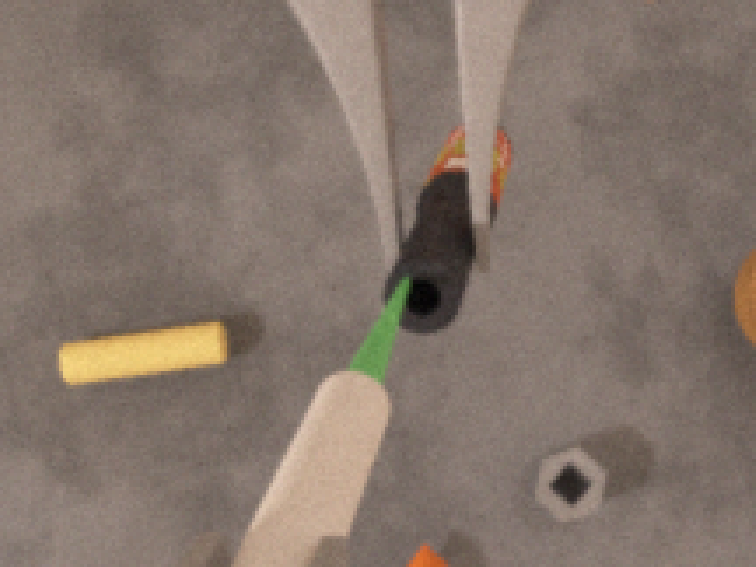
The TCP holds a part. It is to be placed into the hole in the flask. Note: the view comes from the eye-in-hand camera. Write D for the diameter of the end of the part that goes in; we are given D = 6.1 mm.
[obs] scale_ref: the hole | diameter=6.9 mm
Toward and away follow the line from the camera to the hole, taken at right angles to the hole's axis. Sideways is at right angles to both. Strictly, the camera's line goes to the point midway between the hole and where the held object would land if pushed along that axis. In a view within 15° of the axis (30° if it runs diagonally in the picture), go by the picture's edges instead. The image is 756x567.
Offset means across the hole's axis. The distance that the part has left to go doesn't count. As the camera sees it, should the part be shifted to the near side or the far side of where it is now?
the far side
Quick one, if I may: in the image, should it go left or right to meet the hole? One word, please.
right
